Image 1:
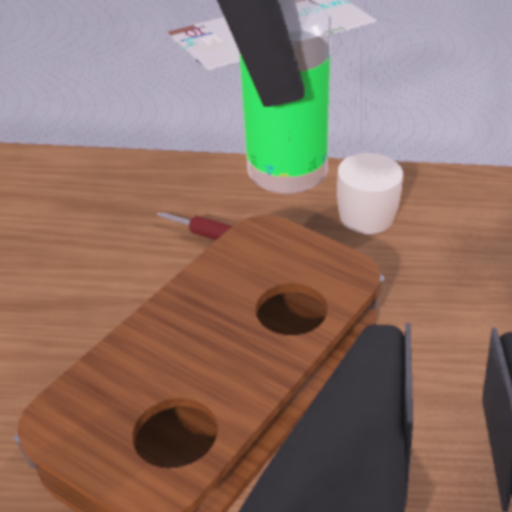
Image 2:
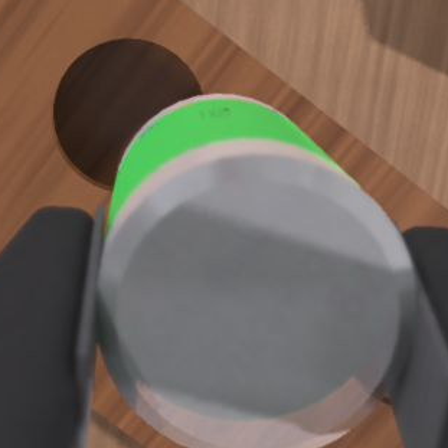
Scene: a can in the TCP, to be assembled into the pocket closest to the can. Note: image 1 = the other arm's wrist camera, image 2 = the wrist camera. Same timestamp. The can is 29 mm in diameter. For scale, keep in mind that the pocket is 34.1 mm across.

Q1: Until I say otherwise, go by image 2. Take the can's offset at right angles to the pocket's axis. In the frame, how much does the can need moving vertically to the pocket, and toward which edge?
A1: 1 mm, toward the top edge
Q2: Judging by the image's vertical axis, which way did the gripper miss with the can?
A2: Down
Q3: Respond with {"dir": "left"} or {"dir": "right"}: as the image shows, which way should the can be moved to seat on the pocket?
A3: {"dir": "left"}
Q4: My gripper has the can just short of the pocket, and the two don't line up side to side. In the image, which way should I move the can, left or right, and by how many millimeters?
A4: Left, 14 mm
